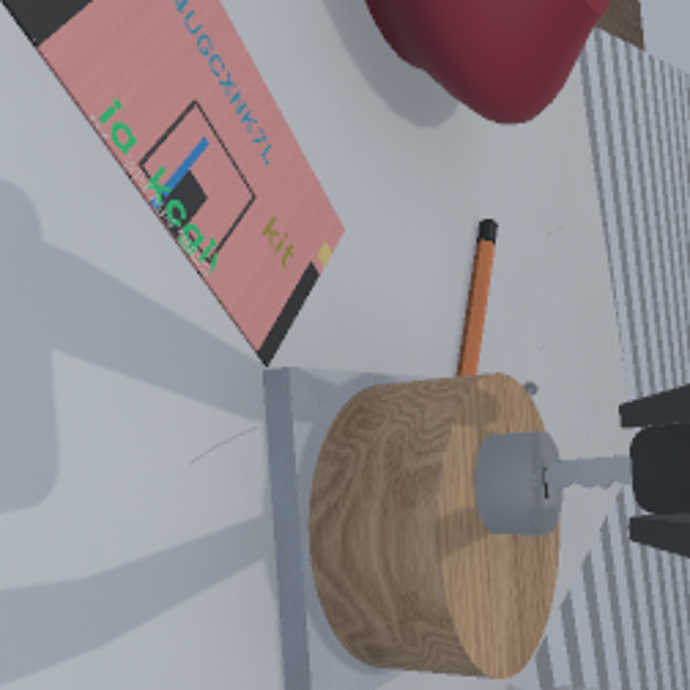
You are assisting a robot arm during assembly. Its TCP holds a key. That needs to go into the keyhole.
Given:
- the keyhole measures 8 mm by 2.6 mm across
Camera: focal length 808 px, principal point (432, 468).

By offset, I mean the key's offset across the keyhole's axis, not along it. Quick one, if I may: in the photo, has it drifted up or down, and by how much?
Up, 1 mm
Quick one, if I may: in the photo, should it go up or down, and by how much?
Down, 1 mm
